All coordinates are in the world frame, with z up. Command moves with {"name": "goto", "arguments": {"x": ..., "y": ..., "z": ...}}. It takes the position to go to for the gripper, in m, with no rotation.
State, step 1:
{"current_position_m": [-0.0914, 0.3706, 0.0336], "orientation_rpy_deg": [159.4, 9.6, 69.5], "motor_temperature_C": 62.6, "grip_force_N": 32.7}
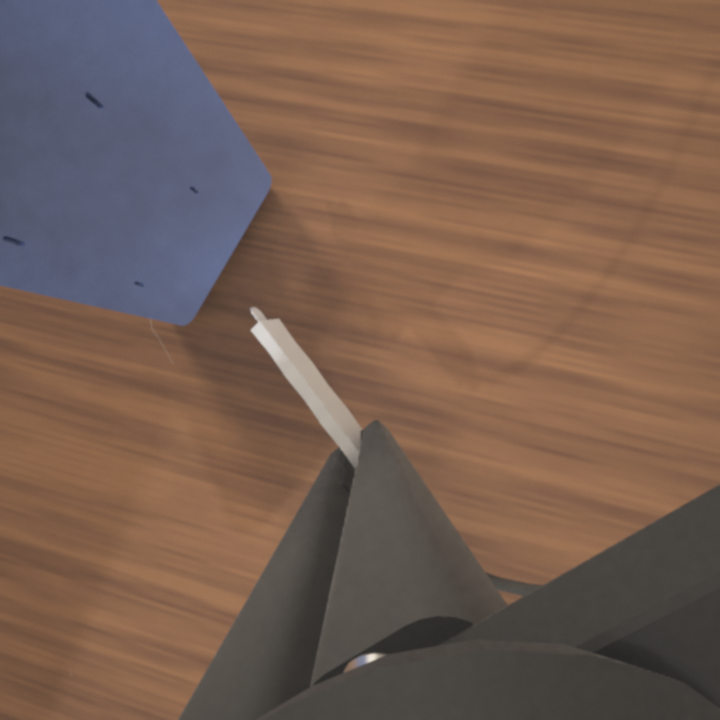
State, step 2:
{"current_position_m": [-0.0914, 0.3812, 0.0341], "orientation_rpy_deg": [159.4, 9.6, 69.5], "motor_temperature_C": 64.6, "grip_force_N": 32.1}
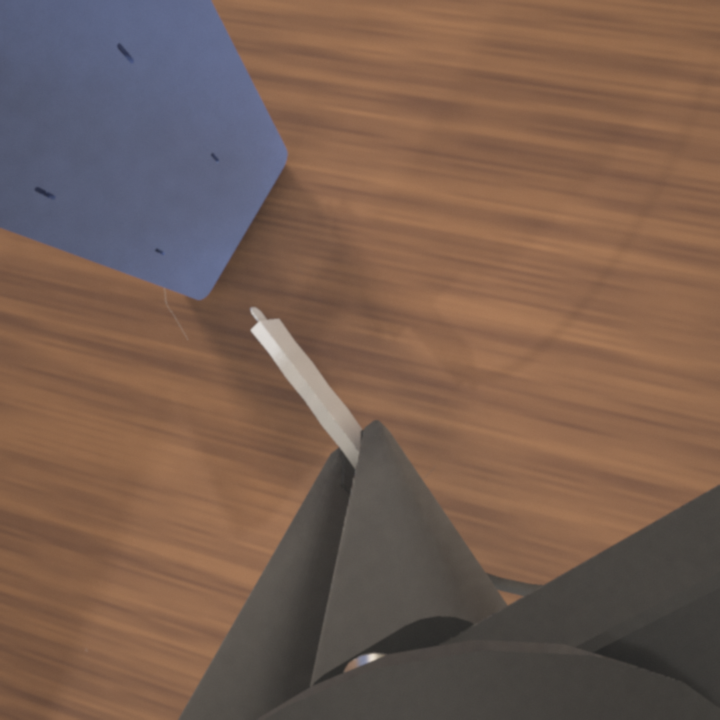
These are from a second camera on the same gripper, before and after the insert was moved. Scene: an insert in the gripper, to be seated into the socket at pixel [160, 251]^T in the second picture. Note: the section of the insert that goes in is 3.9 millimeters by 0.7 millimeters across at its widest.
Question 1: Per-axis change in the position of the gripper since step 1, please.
[0.0000, 0.0106, 0.0005]

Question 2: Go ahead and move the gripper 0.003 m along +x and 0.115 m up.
{"name": "goto", "arguments": {"x": -0.0884, "y": 0.3812, "z": 0.1491}}

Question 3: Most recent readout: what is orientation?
[159.4, 9.6, 69.5]
